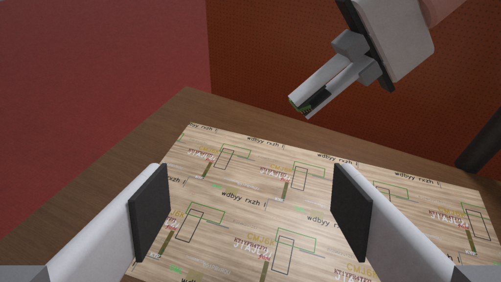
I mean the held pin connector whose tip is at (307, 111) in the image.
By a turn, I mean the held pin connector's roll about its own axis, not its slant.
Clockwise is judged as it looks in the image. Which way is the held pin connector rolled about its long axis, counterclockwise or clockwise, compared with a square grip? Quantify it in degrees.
Clockwise, 27°

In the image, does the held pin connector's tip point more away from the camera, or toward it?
Toward
